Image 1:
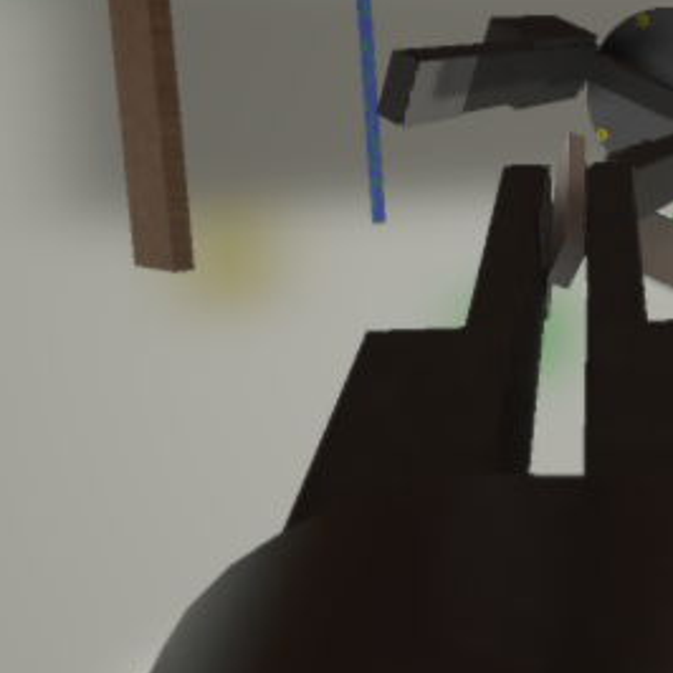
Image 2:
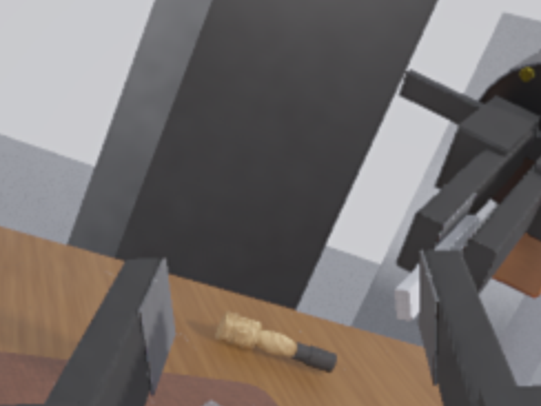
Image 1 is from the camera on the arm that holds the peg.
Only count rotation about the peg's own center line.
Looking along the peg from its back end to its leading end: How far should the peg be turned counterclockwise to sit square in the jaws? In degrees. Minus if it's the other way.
26

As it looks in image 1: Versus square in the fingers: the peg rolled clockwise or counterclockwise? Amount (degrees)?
clockwise, 26 degrees

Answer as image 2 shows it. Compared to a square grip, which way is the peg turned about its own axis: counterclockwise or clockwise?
counterclockwise

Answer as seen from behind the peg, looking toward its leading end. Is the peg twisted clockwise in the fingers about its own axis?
yes
